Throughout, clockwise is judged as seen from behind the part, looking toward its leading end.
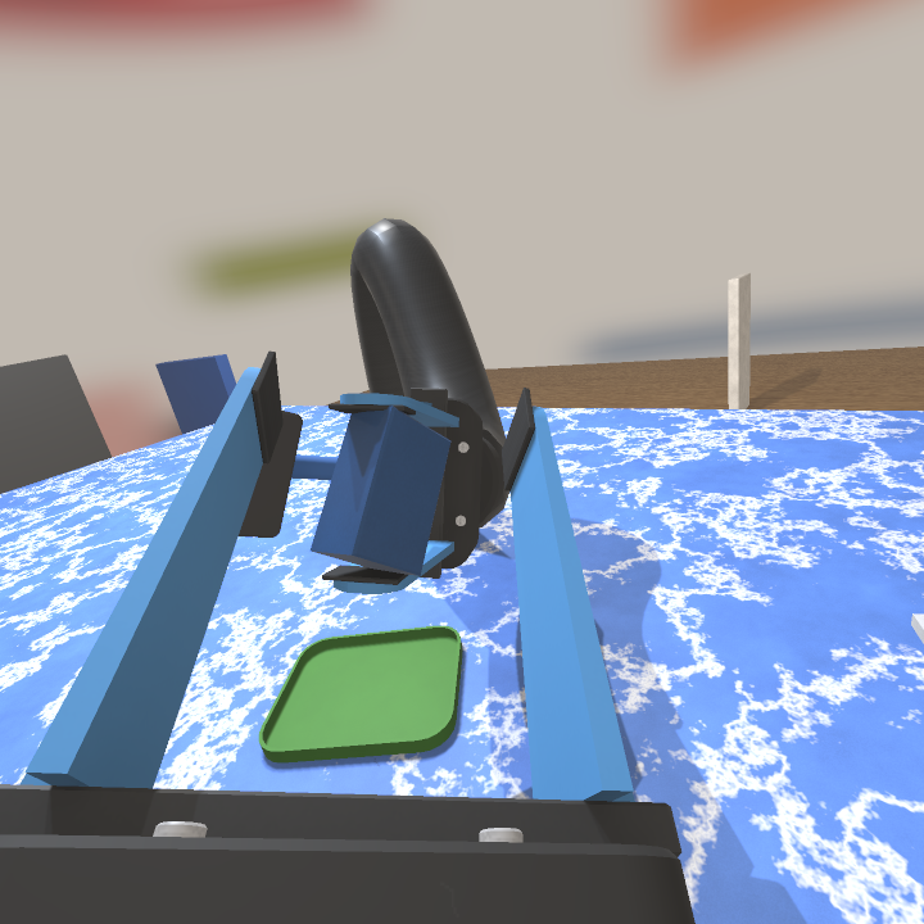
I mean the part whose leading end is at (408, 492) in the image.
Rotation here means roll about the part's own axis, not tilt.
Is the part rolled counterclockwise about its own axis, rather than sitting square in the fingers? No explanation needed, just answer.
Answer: yes
